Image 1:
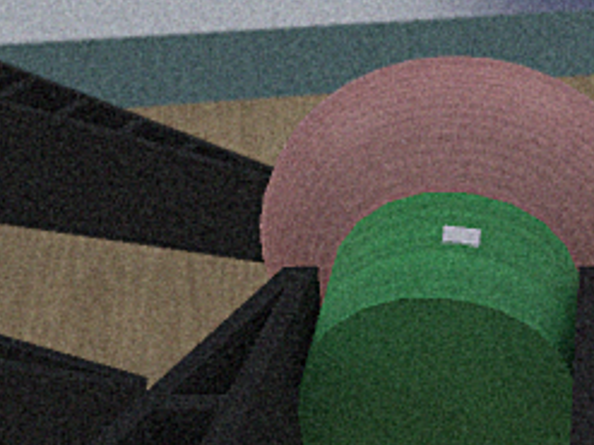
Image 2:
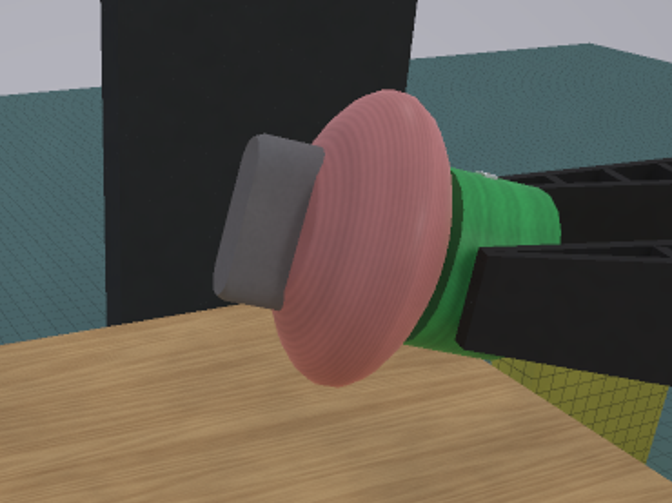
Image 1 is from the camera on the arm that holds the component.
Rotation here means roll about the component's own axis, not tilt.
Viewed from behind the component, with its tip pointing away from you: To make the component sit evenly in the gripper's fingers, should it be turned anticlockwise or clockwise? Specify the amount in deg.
9° anticlockwise
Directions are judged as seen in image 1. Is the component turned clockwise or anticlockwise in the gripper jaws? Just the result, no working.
clockwise
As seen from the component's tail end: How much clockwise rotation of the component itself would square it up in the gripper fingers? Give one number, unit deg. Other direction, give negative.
-9
